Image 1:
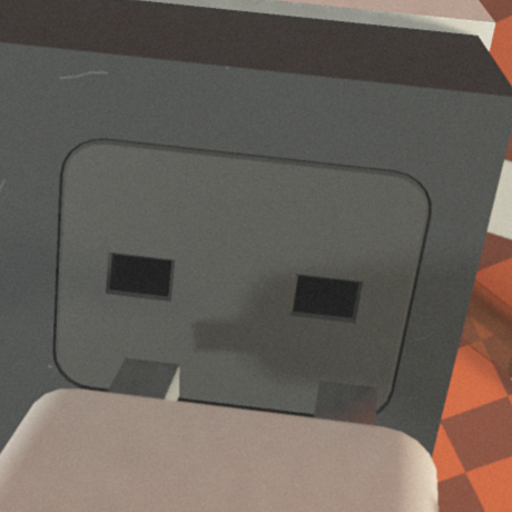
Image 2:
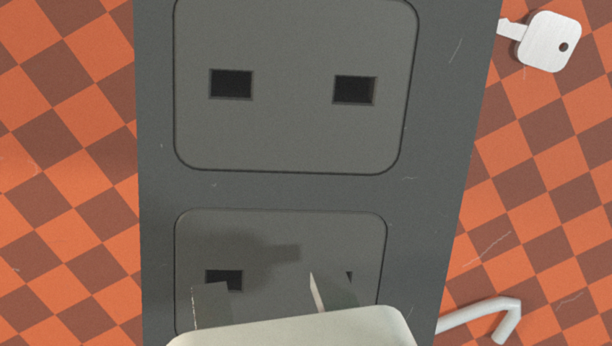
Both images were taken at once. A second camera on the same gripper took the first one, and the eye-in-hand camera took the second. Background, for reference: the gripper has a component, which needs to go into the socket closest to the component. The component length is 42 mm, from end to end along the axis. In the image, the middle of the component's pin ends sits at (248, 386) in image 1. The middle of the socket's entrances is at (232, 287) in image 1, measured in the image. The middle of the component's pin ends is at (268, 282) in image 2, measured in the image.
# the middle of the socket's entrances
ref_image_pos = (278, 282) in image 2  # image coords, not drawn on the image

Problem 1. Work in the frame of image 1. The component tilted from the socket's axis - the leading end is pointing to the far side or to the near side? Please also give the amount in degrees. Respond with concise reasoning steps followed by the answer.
Leading end at (248, 386)
20 mm back along its center line: (219, 486)
If it were straight, that would be at (244, 502)
The difference has a component of 12.8 px to the near side
At about 8.33 px/mm, that's 12.8 / 8.33 = 1.5 mm
Its back end leans asin(1.5 / 20) = 4° that way, so its leading end points to the far side
Final answer: Far side, 4 deg

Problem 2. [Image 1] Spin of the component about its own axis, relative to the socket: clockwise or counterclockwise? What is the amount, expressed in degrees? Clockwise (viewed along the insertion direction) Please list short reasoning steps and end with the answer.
Across its leading end, its midline runs from (126, 371) to (376, 401)
Matched to the socket, that would run from (126, 362) to (375, 410)
So it's rolled about 4° counterclockwise
Final answer: Counterclockwise, 4 deg

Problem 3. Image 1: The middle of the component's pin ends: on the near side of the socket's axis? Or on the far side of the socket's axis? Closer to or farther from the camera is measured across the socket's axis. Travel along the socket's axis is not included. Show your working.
Image 1: leading end at (248, 386), socket at (232, 287)
Image 2: leading end at (268, 282), socket at (278, 282)
Let g be the gap along the axis, d the offset away from image 1's camera, and s the offset to the right in image 1
s ≈ 2.5 mm
In image 1 it looks 10.9 mm out along the axis: 0.47 g + 0.88 d - 0.02 s = 10.9
In image 2 it looks -0.1 mm out along the axis: 0.58 g - 0.81 d - 0.07 s = -0.1
Solving: g = 10.0 mm, d = 7.1 mm
Final answer: Far side

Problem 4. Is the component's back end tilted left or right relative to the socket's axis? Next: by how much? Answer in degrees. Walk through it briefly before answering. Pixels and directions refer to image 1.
Leading end at (248, 386)
20 mm back along its center line: (219, 486)
If it were straight, that would be at (244, 502)
The difference has a component of 25.9 px left
At about 10.52 px/mm, that's 25.9 / 10.52 = 2.5 mm
Its back end leans asin(2.5 / 20) = 7° that way, so its leading end points right
Final answer: Left, 7 deg
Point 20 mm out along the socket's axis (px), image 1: (225, 381)
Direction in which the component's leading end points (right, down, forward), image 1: [0.22, -0.36, 0.91]
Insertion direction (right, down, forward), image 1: [0.10, -0.44, 0.89]
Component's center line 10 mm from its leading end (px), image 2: (278, 318)
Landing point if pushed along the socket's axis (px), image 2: (266, 253)
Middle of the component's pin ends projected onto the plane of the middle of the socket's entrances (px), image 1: (250, 340)
